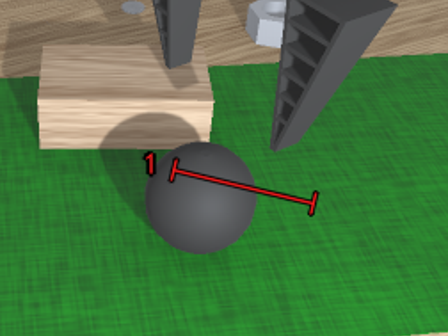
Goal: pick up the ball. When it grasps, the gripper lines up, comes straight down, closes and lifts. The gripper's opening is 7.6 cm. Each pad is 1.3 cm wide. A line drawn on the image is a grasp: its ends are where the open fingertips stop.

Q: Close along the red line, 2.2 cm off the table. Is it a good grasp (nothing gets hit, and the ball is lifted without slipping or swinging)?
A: No
